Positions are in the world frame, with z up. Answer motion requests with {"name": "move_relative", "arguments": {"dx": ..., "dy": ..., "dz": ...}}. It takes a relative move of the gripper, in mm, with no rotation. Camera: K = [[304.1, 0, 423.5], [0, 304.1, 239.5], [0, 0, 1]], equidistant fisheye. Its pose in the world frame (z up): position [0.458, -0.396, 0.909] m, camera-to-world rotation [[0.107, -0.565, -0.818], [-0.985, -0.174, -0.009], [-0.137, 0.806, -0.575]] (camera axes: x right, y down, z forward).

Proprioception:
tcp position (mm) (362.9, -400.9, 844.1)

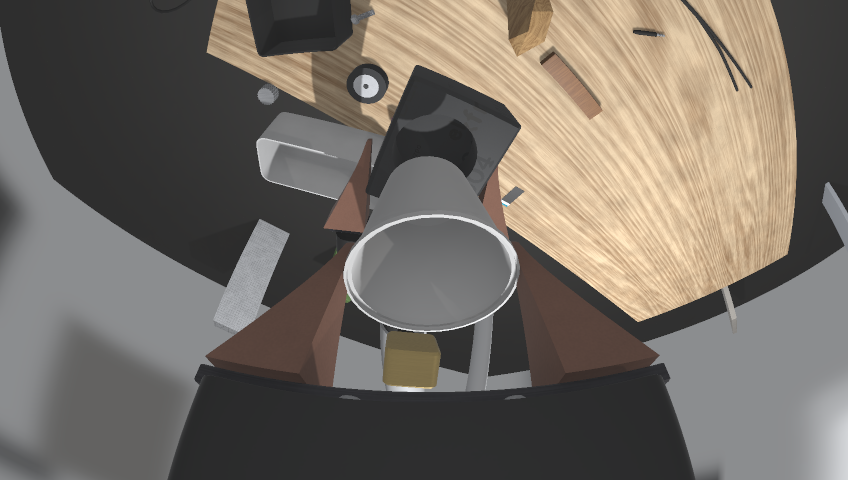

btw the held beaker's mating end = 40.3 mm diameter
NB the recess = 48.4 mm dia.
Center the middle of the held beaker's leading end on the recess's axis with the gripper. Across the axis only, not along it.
{"name": "move_relative", "arguments": {"dx": 5.4, "dy": -3.4, "dz": -1.7}}

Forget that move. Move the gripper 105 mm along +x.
{"name": "move_relative", "arguments": {"dx": 105.0, "dy": 0.0, "dz": 0.0}}
